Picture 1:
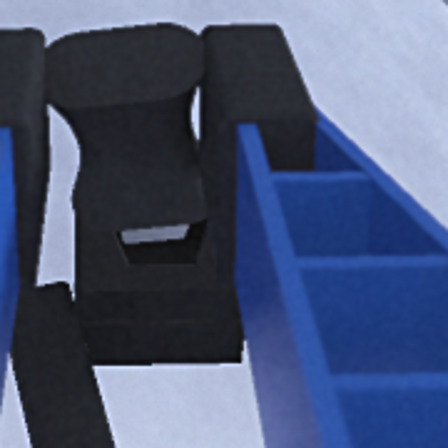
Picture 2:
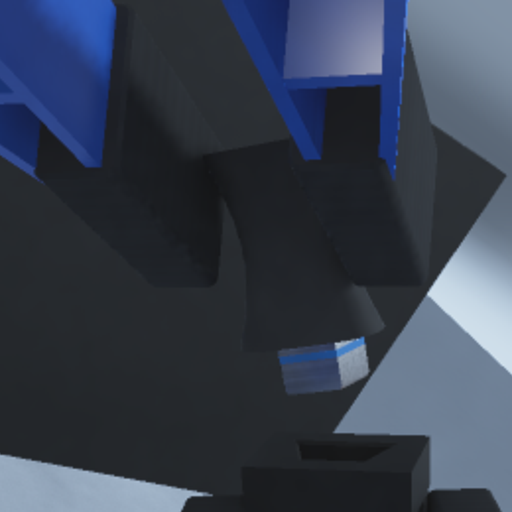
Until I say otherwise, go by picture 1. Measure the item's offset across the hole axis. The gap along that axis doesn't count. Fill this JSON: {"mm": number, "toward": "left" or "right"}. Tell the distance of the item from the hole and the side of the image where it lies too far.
{"mm": 1, "toward": "left"}
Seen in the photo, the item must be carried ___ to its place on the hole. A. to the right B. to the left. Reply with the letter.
A
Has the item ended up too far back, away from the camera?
No
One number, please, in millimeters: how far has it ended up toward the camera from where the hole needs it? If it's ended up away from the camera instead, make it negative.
+5 mm
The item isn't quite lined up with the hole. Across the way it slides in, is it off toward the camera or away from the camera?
toward
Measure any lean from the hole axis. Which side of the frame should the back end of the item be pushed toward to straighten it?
Right
